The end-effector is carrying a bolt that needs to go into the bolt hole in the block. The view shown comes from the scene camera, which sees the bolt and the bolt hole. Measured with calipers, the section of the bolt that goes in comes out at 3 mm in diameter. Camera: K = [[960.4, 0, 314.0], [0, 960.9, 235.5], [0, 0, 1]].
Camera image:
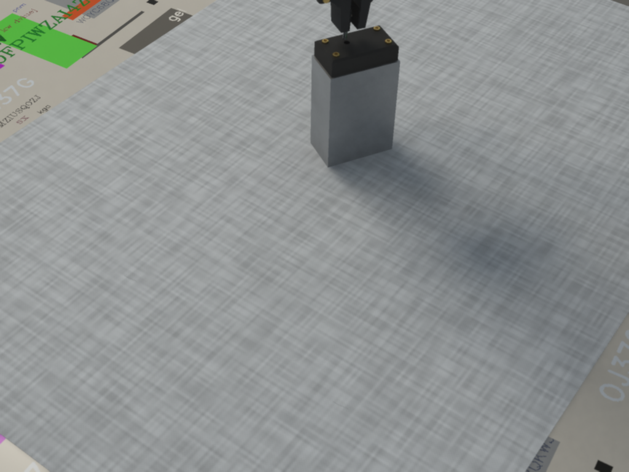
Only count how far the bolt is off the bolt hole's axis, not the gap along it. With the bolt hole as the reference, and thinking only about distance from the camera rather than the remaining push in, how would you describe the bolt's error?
Further from the camera than the target
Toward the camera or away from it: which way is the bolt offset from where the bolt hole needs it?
Away
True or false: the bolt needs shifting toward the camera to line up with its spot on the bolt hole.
True
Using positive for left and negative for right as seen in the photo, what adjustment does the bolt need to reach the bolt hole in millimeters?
-2 mm
